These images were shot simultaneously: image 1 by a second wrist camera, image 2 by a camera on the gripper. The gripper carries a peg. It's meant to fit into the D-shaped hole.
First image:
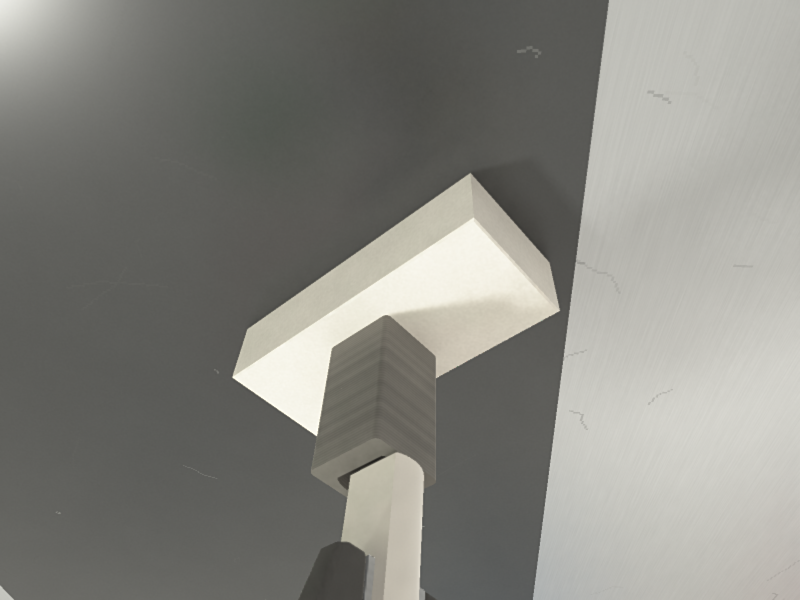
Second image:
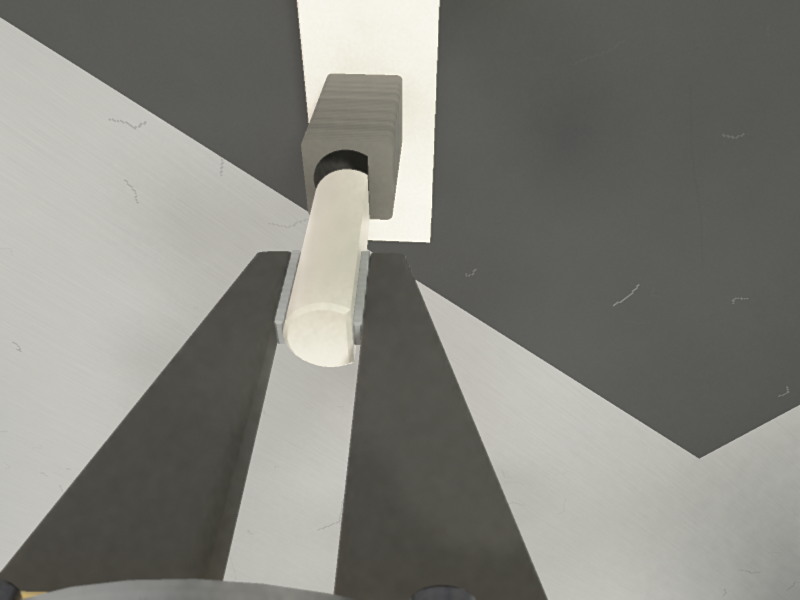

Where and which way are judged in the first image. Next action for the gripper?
Shift the peg 2.4 mm to the left and 2.5 mm away from the viewer. Then push it straight in.
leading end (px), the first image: (387, 471)
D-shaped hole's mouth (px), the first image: (373, 477)
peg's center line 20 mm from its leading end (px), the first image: (377, 576)
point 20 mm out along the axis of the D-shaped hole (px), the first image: (364, 582)
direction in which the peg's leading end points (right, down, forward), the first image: [0.06, -0.63, 0.78]
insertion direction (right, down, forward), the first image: [0.04, -0.65, 0.76]
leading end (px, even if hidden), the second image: (349, 197)
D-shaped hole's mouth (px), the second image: (348, 181)
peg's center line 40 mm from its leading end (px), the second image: (326, 338)
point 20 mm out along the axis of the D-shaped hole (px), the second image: (334, 241)
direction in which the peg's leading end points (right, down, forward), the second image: [0.03, -0.65, 0.76]
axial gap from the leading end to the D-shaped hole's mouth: 0.3 mm
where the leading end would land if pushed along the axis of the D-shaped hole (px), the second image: (349, 196)
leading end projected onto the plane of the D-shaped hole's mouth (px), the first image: (387, 470)
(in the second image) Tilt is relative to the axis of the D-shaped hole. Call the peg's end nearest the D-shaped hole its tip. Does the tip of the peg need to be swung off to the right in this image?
Yes.
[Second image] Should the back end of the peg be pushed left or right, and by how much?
Left, 2°
